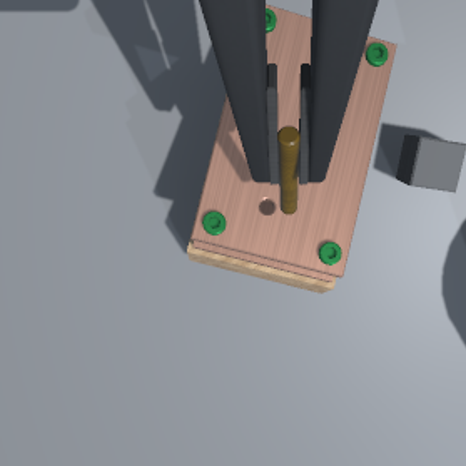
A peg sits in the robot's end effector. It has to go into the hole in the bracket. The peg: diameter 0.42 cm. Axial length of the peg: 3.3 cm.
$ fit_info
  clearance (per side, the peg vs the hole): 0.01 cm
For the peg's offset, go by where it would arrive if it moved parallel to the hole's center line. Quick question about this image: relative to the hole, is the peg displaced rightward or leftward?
It's displaced rightward.
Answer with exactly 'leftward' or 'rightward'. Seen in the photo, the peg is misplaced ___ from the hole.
rightward
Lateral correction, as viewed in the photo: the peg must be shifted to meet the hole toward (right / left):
Left
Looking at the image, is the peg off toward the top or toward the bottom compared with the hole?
It's off toward the bottom of the image.
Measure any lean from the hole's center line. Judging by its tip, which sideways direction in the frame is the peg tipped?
Right
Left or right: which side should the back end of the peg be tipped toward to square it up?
Right
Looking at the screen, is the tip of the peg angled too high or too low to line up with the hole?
Too low
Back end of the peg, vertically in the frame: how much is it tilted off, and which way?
11.8°, up
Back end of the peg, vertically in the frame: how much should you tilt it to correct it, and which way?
11.8°, down
